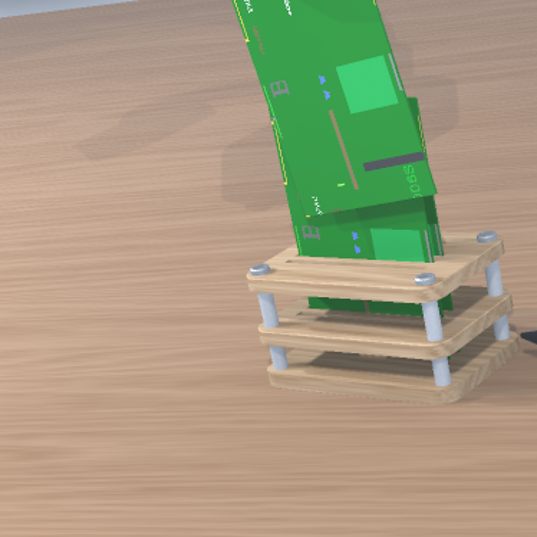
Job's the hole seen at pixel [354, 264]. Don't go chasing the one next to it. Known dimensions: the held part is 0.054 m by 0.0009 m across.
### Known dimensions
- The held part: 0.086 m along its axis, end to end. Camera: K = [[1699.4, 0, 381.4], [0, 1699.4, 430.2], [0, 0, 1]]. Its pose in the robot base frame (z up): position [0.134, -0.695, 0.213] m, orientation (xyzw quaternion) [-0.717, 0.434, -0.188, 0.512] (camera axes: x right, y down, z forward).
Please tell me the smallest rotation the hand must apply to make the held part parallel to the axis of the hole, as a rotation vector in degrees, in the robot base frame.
[10, 0, 0]
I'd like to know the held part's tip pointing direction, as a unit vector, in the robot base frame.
[0.00, -0.17, -0.99]
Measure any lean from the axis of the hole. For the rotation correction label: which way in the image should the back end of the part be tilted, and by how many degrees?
Right, 8°
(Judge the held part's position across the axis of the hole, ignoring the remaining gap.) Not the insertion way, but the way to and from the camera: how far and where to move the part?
6.2 mm farther from the camera
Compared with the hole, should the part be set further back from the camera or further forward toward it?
Further back
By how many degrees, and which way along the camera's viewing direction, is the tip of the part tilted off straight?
6° toward the camera
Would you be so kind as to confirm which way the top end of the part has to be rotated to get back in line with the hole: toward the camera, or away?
Toward
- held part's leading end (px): (370, 206)
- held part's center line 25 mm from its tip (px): (345, 130)
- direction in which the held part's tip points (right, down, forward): [0.31, 0.90, 0.30]
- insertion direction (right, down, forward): [0.18, 0.90, 0.40]
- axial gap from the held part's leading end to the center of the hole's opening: 20.0 mm
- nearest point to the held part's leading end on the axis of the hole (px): (342, 205)
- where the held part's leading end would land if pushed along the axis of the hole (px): (381, 265)
